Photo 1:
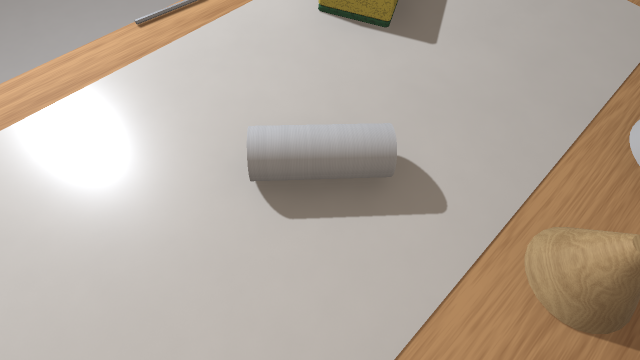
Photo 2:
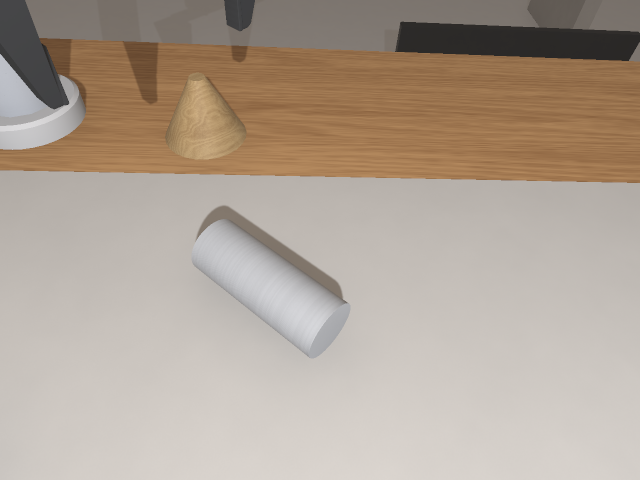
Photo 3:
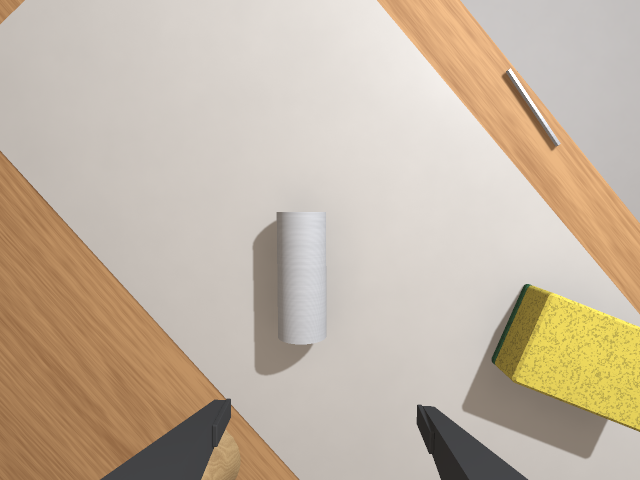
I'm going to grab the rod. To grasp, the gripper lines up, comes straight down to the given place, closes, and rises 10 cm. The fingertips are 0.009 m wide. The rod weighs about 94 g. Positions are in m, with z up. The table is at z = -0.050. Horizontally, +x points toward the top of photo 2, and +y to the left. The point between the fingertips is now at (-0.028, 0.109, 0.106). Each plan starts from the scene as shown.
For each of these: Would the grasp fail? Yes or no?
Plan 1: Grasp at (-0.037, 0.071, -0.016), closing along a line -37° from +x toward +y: Yes
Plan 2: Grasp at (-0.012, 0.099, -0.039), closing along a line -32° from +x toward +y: No
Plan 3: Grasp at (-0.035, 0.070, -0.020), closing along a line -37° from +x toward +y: Yes
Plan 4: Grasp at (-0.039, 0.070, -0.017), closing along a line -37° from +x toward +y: Yes
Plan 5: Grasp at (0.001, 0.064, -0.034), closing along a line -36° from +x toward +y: Yes
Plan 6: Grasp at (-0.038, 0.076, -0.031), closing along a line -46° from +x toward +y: No
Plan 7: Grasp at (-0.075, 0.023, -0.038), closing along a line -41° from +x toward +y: Yes
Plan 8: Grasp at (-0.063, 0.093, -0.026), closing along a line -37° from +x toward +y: Yes
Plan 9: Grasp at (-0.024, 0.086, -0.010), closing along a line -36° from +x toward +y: Yes
